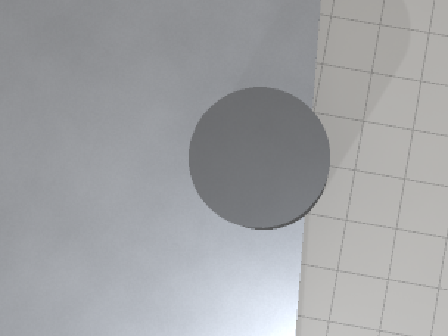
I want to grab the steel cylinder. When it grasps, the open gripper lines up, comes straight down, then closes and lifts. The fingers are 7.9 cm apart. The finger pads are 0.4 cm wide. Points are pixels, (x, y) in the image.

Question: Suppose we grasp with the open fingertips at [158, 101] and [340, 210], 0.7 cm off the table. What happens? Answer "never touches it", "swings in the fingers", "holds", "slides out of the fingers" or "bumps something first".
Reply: holds
